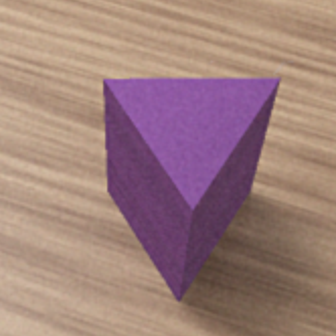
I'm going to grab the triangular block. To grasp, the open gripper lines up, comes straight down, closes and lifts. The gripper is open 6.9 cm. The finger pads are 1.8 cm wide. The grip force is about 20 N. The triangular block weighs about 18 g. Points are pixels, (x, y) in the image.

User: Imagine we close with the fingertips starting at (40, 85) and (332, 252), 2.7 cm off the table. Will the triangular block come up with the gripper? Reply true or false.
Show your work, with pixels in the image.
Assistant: Way in: clear.
The fingers overlap it by 1.5 cm from their tips.
Width at the pads: 2.8 cm
Once gripped, the pads press on it head-on.
Weight: about 18 g
Center of mass: (184, 179), 0.3 cm horizontally from the middle of where it's gripped
The pads can hold that.
Answer: true
